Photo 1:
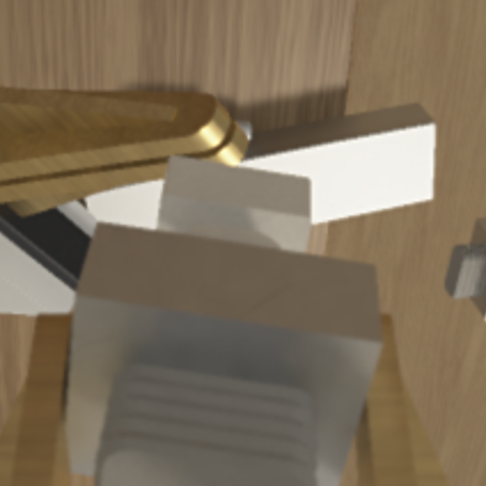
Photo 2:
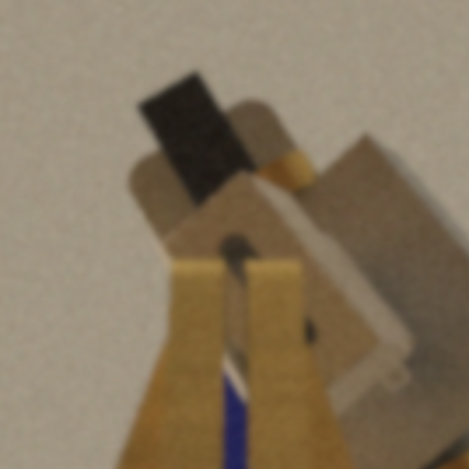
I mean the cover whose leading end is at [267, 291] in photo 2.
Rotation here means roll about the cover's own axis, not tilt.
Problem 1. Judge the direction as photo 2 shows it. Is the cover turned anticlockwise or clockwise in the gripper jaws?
anticlockwise
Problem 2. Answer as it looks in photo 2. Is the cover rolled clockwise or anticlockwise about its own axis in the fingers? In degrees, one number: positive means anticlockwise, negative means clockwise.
8
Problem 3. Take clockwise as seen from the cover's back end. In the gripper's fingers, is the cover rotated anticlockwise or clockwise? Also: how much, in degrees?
8 deg clockwise
